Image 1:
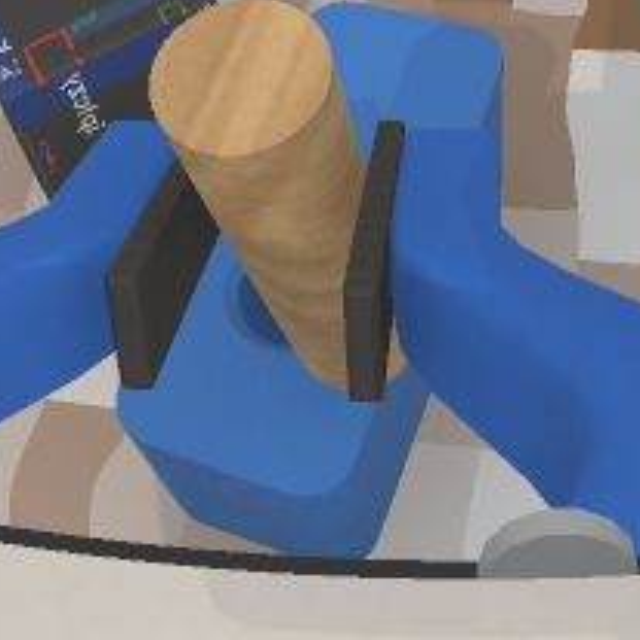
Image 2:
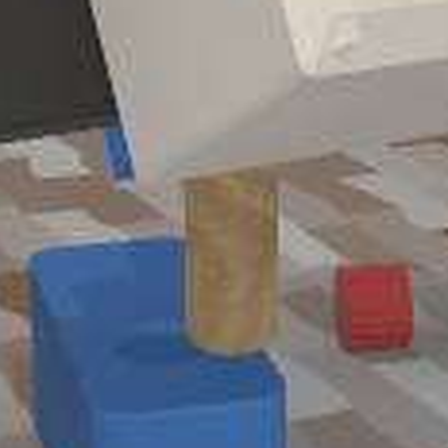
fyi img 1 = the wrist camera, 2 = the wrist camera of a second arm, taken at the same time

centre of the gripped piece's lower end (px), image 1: (356, 334)
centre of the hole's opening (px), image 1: (293, 288)
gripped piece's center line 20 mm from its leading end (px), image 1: (319, 255)
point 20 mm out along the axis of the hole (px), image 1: (264, 185)
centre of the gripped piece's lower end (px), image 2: (231, 331)
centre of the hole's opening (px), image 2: (162, 341)
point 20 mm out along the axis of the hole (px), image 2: (160, 205)
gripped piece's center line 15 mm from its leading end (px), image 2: (231, 234)
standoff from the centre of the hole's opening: 2.2 mm
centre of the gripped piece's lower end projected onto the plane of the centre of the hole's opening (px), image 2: (232, 346)
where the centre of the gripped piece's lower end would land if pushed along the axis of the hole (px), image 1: (358, 343)

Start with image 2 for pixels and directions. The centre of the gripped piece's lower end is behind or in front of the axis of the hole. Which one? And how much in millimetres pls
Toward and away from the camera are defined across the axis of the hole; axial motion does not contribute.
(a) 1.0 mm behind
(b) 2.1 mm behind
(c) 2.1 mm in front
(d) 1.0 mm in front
c

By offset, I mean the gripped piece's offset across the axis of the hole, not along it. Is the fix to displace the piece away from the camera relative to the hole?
Yes

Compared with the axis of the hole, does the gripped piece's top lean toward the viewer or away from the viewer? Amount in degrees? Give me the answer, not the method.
7.3° toward

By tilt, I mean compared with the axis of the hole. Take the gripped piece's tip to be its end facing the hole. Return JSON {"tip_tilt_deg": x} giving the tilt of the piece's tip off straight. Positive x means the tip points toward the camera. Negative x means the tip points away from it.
{"tip_tilt_deg": -7.3}
